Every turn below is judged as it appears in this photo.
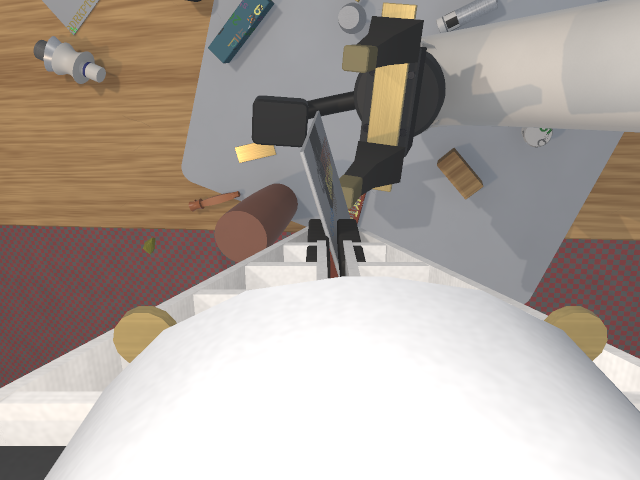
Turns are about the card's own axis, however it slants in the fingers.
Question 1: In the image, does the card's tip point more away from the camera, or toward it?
away

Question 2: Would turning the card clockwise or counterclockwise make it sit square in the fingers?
clockwise

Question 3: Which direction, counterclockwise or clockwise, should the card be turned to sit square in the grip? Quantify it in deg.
clockwise, 17°
